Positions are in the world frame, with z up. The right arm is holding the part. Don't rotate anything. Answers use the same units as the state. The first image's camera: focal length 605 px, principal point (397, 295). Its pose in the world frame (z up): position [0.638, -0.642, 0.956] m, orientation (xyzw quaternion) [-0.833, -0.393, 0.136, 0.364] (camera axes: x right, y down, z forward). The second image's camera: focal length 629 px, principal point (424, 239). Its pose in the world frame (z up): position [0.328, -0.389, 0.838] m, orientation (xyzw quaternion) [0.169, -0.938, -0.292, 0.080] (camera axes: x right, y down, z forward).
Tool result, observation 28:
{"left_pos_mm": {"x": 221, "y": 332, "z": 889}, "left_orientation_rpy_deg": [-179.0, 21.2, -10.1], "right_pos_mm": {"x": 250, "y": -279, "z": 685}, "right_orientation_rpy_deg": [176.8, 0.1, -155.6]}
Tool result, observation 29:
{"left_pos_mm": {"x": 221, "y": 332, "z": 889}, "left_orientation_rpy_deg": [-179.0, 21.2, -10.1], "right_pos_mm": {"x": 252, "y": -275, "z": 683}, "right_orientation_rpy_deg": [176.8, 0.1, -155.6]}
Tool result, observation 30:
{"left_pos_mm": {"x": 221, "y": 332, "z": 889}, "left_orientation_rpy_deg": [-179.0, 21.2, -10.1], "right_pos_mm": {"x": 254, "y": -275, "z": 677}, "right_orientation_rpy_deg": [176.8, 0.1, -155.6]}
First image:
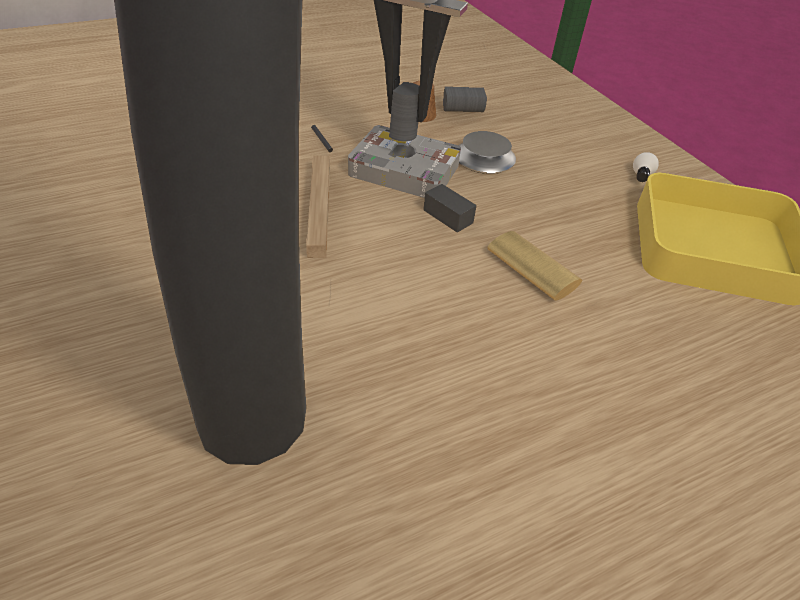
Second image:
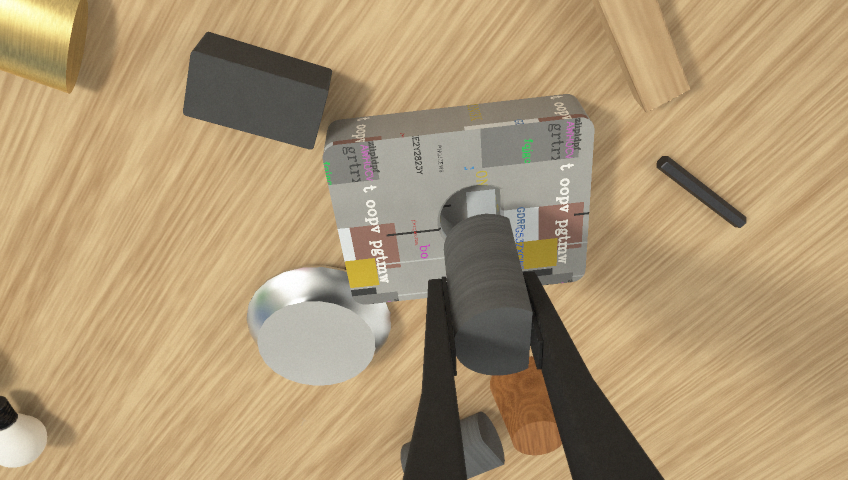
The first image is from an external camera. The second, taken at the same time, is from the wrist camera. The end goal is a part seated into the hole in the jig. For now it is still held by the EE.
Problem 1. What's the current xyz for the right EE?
{"x": 254, "y": -275, "z": 677}
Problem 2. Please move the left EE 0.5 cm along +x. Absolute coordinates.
{"x": 226, "y": 332, "z": 889}
